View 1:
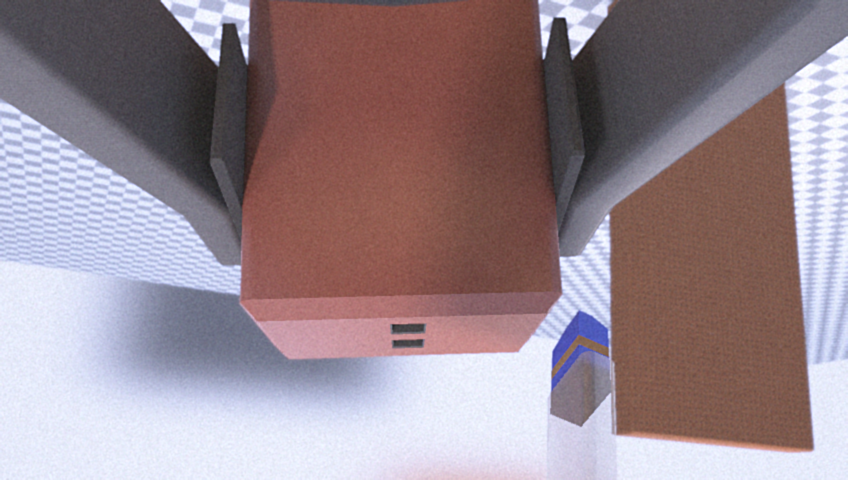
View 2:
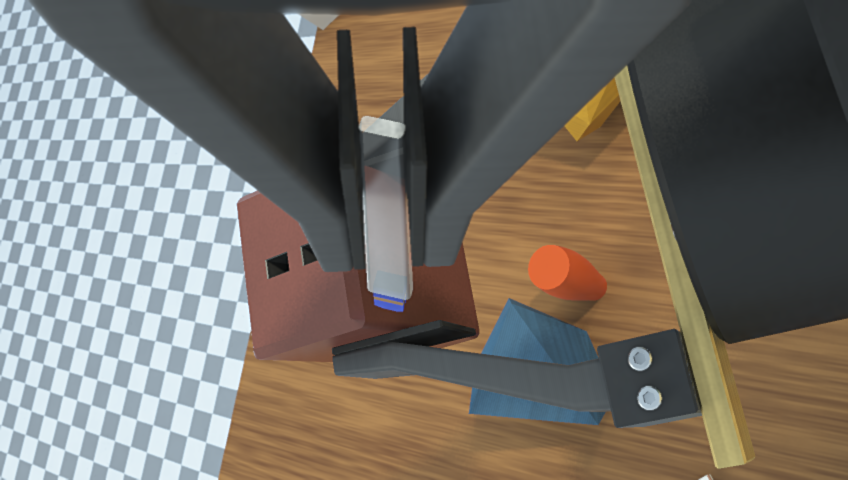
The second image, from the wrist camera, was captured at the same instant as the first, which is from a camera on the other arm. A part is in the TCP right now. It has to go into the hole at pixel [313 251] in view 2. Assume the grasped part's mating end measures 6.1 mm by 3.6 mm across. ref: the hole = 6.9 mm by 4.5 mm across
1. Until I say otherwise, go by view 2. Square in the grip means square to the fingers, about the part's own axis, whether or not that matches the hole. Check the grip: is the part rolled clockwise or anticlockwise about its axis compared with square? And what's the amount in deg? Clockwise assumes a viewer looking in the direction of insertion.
Clockwise, 17°
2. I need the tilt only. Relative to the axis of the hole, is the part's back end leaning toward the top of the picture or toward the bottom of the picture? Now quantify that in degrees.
Up, 23°
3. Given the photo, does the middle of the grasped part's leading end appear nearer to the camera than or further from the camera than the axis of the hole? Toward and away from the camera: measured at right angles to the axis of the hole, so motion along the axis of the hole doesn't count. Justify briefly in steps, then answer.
View 2: tip at (391, 306), hole at (313, 251)
View 1: tip at (579, 320), hole at (408, 329)
Let g be the gap along the axis, d the offset away from view 2's camera, and s the offset downward in view 2
s ≈ 9.2 mm
In view 2 it looks -18.3 mm out along the axis: 0.67 g + 0.74 d - 0.02 s = -18.3
In view 1 it looks -0.4 mm out along the axis: 0.98 g + 0.18 d + 0.08 s = -0.4
Solving: g = 4.0 mm, d = -28.1 mm
So: Nearer
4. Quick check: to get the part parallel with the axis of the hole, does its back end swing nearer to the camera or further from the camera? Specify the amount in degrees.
Further, 31°
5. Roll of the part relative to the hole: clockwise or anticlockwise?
Clockwise
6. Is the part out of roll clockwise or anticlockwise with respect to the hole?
Clockwise
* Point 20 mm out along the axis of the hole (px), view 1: (412, 477)
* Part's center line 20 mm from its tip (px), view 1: (580, 457)
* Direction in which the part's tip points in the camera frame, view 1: [0.14, -0.58, 0.80]
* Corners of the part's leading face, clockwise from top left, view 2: (386, 301), (398, 304), (396, 311), (384, 308)
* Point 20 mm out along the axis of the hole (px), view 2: (251, 239)
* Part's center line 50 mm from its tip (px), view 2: (385, 186)
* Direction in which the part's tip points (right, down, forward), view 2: [-0.01, 0.45, 0.89]
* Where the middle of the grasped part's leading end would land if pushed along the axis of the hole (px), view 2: (402, 307)
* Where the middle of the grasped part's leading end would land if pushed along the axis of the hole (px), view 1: (576, 286)
